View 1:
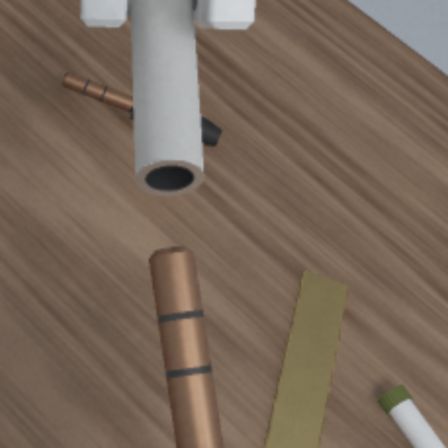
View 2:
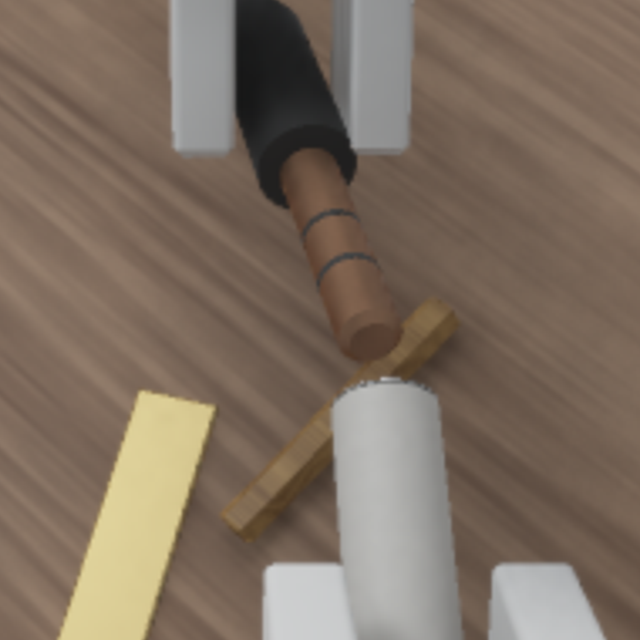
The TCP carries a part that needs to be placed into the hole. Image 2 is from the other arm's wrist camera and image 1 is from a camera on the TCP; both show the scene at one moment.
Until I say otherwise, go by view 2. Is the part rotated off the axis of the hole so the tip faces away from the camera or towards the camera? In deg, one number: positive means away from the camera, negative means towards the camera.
-19

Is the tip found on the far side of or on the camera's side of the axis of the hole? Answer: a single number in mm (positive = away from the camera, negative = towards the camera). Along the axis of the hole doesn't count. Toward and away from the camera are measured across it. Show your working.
View 2: tip at (372, 342), hole at (384, 406)
View 1: tip at (170, 248), hole at (169, 178)
Let g be the gap along the axis, d the offset away from view 2's camera, and s the offset to the right in view 2
s ≈ -0.6 mm
In view 2 it looks 6.0 mm out along the axis: 0.88 g - 0.47 d = 6.0
In view 1 it looks 9.7 mm out along the axis: 0.85 g + 0.51 d - 0.12 s = 9.7
Solving: g = 8.9 mm, d = 4.0 mm
Answer: 4.0

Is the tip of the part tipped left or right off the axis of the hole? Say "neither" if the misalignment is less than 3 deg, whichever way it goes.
Right
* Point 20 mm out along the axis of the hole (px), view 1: (176, 309)
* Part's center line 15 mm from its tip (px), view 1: (186, 356)
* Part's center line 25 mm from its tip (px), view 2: (316, 194)
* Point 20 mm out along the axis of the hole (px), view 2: (368, 220)
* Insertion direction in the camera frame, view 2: [0.02, 0.85, -0.53]
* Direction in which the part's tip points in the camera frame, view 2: [0.16, 0.60, -0.78]
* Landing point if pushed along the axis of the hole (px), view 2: (380, 427)
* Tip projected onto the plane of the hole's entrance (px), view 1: (167, 193)

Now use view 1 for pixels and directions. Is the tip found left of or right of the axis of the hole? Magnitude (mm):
0.4 mm left

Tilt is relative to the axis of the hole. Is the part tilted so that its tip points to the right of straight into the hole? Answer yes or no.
no

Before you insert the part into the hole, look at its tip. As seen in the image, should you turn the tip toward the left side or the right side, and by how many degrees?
The right side, 6 degrees
